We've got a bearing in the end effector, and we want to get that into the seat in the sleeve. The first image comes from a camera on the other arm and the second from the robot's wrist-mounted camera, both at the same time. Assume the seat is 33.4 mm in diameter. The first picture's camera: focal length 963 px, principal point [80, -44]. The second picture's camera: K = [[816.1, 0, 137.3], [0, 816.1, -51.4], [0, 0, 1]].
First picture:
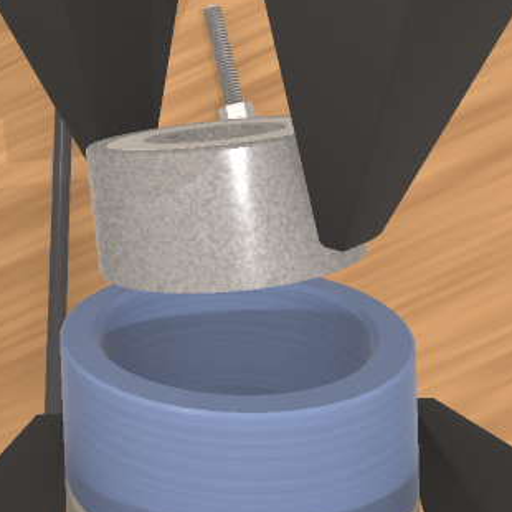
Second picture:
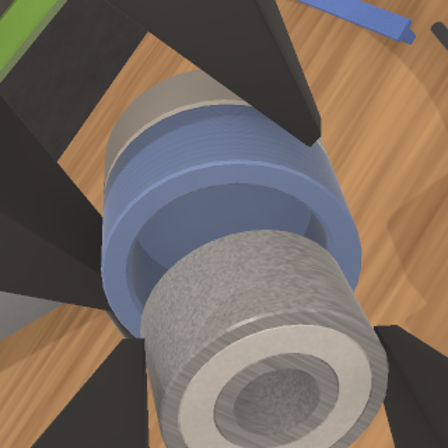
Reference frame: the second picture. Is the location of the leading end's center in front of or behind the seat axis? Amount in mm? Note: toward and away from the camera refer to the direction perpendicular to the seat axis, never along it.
1.4 mm behind
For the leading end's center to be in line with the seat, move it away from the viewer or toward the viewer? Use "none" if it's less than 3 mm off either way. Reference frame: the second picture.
none
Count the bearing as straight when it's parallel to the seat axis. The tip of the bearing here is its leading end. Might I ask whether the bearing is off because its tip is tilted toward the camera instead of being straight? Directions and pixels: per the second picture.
Yes
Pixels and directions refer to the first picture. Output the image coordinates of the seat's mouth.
[232, 326]
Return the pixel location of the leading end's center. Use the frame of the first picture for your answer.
[231, 256]
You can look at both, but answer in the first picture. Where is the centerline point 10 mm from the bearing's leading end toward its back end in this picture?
[220, 175]
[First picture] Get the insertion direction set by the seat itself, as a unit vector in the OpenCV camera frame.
[0.04, 1.00, 0.03]
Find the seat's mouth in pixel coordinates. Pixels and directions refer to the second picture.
[231, 270]
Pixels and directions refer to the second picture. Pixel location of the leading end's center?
[245, 315]
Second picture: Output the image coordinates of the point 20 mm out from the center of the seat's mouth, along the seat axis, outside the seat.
[249, 374]
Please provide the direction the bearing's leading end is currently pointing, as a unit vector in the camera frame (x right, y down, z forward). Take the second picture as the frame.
[-0.17, -0.37, 0.91]
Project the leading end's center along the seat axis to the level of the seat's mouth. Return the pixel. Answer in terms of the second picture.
[238, 276]
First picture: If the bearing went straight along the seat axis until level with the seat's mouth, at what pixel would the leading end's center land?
[233, 321]
